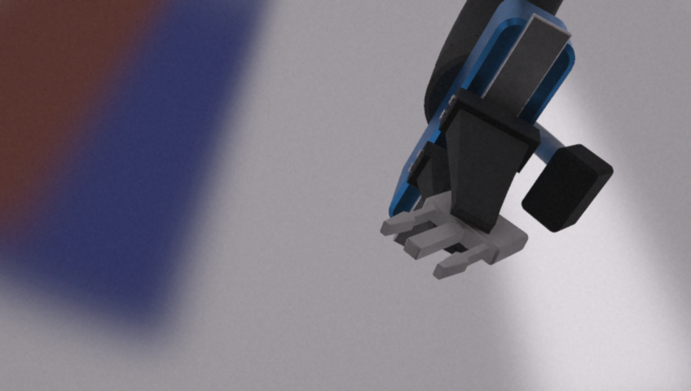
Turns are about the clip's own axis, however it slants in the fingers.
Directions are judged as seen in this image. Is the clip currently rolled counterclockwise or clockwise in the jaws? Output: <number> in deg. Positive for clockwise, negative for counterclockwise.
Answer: -7
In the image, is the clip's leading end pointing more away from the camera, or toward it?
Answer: toward
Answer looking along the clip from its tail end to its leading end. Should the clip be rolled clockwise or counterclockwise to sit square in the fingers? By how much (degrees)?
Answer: 7 degrees counterclockwise
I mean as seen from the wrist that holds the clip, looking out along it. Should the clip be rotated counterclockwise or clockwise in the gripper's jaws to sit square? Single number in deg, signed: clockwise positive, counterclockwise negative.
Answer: -7
